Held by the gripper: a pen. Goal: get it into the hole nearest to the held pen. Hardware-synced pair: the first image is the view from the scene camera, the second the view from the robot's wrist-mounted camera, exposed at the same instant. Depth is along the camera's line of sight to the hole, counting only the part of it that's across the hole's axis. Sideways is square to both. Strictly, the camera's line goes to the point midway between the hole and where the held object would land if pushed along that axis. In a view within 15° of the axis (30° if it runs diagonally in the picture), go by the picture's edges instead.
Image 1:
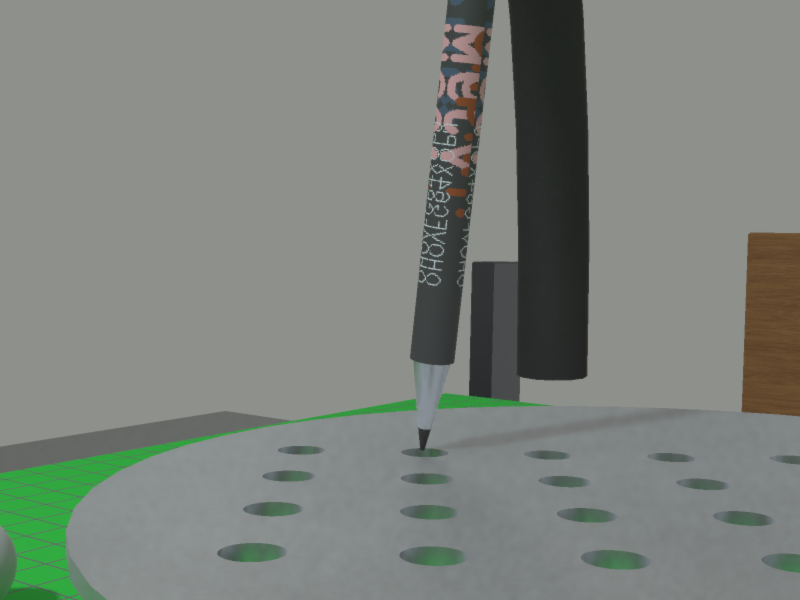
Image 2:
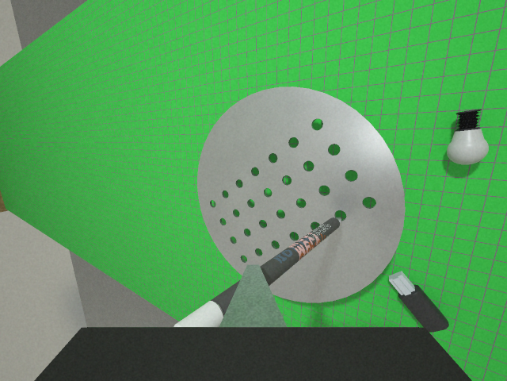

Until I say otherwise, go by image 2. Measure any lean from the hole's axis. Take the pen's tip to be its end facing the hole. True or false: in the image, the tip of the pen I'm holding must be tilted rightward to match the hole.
False

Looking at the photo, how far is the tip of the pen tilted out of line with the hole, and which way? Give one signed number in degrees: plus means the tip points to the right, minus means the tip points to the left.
9°

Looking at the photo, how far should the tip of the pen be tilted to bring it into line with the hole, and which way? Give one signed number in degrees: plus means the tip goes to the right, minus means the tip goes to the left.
-9°

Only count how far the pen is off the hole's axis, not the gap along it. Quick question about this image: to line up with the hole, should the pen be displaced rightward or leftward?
It should be displaced leftward.

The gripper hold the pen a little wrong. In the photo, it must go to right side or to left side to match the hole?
Left side

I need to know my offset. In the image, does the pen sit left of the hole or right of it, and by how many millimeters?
Right of it, 2 mm
